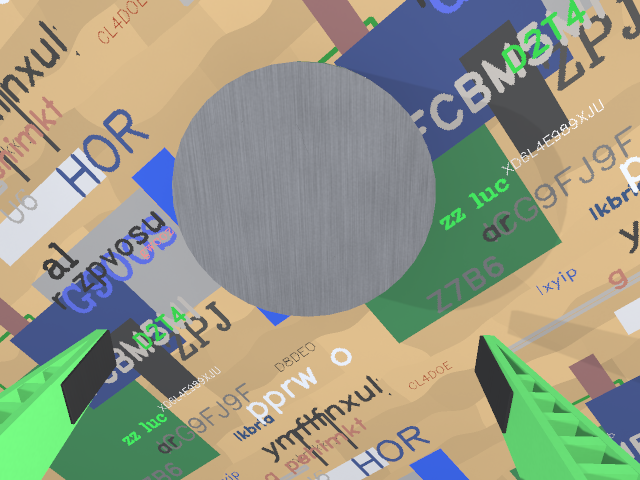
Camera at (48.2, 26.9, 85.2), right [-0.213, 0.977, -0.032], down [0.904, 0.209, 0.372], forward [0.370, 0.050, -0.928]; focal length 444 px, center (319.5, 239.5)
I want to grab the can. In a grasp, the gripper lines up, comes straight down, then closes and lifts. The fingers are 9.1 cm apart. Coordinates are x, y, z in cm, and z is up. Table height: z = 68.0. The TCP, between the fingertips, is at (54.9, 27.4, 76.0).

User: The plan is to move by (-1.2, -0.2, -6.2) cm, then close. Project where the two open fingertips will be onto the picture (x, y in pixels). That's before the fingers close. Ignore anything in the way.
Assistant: (186, 220) and (432, 221)

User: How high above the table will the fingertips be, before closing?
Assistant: 1.8 cm

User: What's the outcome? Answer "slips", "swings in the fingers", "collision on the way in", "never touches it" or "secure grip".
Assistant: secure grip
